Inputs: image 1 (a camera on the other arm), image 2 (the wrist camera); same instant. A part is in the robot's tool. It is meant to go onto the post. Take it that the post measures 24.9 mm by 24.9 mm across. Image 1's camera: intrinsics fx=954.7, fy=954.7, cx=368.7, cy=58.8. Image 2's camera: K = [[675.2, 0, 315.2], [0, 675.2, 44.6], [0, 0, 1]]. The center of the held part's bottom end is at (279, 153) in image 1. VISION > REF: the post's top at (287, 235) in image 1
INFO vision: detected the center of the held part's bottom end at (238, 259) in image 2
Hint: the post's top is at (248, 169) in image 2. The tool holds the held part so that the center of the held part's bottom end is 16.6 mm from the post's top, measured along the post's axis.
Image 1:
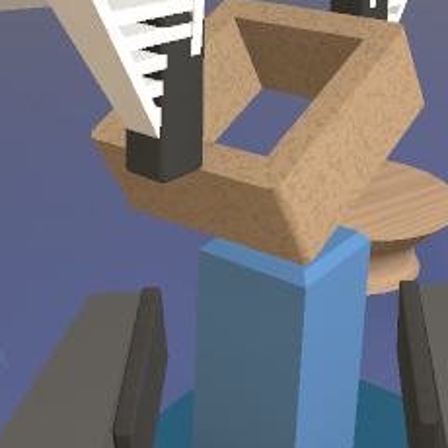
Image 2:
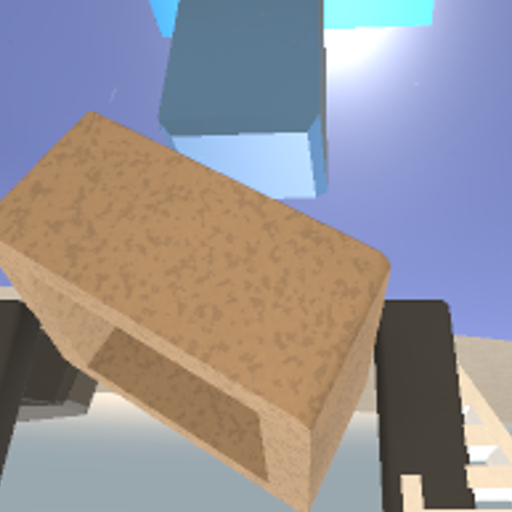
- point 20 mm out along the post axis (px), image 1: (293, 141)
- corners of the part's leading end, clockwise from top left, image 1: (256, 66), (428, 100), (308, 268), (127, 207)
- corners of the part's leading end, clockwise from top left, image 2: (84, 105), (394, 256), (366, 387), (141, 261)
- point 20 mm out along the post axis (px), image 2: (239, 290)
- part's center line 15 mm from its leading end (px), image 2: (176, 353)
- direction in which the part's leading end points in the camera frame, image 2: [0.47, -0.63, 0.62]
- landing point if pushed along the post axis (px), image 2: (245, 159)
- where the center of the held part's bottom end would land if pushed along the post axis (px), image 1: (274, 230)
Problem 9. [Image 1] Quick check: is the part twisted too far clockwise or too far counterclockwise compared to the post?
clockwise
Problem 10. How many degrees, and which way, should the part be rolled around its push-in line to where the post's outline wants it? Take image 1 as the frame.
4° counterclockwise.
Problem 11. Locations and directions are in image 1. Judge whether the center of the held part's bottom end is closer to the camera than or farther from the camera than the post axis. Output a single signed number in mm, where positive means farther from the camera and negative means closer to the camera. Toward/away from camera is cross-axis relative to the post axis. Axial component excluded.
2
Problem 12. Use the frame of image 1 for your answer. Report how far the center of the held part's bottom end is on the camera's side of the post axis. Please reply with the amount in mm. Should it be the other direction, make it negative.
-2
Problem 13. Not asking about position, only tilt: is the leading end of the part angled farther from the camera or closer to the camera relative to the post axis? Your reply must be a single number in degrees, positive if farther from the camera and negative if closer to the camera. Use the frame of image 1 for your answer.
21
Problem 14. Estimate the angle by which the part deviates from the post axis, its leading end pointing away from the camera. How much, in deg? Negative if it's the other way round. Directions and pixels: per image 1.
21
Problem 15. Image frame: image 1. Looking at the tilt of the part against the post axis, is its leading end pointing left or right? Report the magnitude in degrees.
right, 19°
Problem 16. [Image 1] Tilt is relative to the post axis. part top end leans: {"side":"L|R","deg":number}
{"side":"L","deg":19}
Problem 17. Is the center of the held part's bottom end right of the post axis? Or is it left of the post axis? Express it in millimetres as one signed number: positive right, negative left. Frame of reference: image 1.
-3
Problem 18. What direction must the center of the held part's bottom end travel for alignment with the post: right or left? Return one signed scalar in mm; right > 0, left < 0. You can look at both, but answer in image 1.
3
